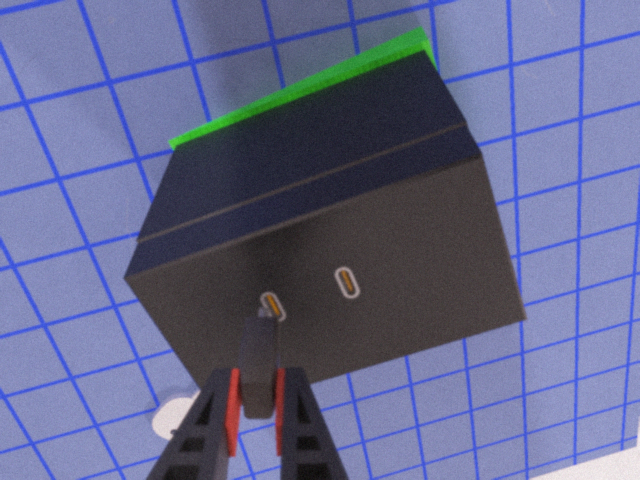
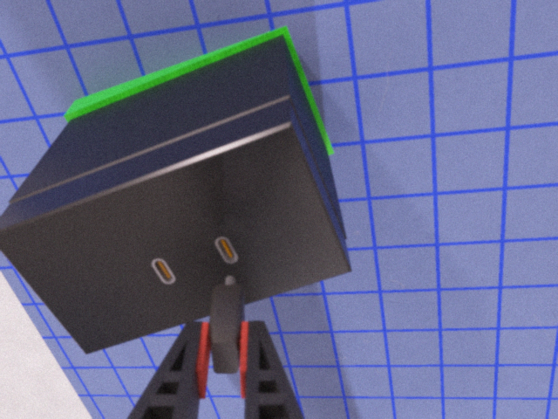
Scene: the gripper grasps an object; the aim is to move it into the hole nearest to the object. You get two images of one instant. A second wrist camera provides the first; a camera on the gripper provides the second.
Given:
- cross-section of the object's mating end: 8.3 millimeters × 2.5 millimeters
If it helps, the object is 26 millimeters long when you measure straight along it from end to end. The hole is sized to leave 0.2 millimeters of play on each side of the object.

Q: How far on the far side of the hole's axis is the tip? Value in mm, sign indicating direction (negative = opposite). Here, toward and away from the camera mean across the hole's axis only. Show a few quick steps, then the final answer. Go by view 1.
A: View 1: tip at (264, 319), hole at (273, 307)
View 2: tip at (230, 286), hole at (226, 250)
Let g be the gap along the axis, d the offset away from view 1's camera, and s the offset to the right in view 1
s ≈ -2.0 mm
In view 1 it looks 3.2 mm out along the axis: 0.62 g + 0.79 d + 0.01 s = 3.2
In view 2 it looks 10.1 mm out along the axis: 0.6 g - 0.8 d + 0.02 s = 10.1
Solving: g = 10.9 mm, d = -4.5 mm
Final answer: -4.5

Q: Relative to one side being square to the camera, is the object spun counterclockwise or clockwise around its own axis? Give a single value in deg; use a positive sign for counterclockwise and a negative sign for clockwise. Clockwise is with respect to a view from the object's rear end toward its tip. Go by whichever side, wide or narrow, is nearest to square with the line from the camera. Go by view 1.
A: 6

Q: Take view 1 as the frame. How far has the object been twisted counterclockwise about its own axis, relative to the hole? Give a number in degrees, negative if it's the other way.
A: -22
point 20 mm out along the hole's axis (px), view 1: (269, 360)
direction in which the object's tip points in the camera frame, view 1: [-0.02, -0.53, 0.85]
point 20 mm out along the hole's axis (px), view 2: (222, 295)
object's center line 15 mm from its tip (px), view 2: (227, 324)
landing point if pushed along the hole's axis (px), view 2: (232, 263)
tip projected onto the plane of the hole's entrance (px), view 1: (266, 292)

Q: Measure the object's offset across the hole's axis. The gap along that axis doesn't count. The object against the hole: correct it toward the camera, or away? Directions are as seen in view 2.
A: toward the camera
